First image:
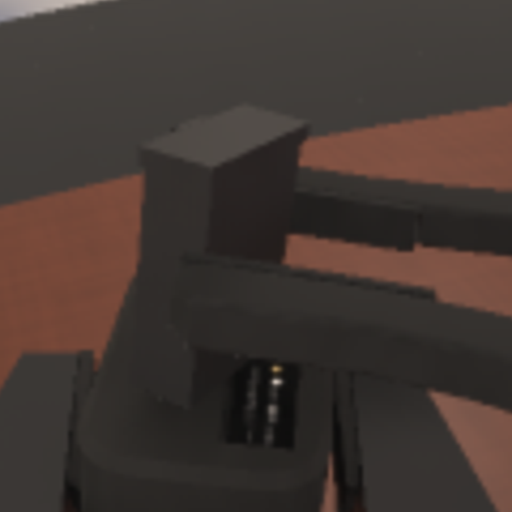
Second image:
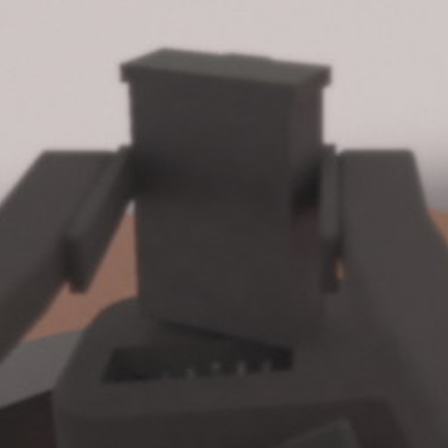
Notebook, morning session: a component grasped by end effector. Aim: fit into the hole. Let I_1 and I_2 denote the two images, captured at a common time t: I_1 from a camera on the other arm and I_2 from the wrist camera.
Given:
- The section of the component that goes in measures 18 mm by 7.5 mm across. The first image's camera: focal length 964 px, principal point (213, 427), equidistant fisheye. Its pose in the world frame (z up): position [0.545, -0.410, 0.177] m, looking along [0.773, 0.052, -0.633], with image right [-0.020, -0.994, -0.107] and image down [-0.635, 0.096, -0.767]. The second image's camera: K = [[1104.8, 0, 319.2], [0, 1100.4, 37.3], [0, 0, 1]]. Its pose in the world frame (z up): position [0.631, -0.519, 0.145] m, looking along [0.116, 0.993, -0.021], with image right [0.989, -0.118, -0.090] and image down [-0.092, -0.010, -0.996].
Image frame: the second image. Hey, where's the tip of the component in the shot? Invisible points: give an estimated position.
(231, 317)
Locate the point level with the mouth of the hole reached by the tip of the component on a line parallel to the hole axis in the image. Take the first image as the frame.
(203, 371)
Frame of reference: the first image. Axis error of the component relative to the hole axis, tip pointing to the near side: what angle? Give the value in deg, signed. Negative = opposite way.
4
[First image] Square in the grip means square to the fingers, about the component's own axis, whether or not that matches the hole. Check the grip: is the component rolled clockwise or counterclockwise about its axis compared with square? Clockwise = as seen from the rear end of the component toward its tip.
clockwise
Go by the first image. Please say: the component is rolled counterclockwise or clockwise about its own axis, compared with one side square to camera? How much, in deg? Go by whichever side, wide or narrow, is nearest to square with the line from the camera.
clockwise, 29°
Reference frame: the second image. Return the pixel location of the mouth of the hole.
(200, 358)
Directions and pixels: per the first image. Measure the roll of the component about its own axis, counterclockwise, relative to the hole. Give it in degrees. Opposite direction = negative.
-25
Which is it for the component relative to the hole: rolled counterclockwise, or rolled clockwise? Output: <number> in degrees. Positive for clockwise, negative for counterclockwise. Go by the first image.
25
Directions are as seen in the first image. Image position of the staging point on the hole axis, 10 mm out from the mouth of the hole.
(269, 315)
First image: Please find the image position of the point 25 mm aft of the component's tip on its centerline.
(227, 152)
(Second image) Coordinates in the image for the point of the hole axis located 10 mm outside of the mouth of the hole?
(189, 261)
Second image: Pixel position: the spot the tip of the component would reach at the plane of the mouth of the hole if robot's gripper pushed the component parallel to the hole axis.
(232, 326)
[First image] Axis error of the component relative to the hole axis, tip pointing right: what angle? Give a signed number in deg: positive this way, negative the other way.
-3
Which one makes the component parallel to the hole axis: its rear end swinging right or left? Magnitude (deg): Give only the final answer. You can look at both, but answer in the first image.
left, 3°
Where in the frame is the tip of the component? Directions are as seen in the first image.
(204, 363)
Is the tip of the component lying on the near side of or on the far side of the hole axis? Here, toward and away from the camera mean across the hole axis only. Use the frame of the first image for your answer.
far side
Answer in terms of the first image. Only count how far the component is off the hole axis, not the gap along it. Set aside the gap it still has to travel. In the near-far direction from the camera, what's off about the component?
It's too far from the camera.
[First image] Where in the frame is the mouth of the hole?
(262, 391)
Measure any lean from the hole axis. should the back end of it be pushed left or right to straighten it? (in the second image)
left
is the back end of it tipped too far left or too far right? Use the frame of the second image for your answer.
right
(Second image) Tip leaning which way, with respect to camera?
Away from the camera.
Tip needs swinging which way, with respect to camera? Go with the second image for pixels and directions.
Toward the camera.
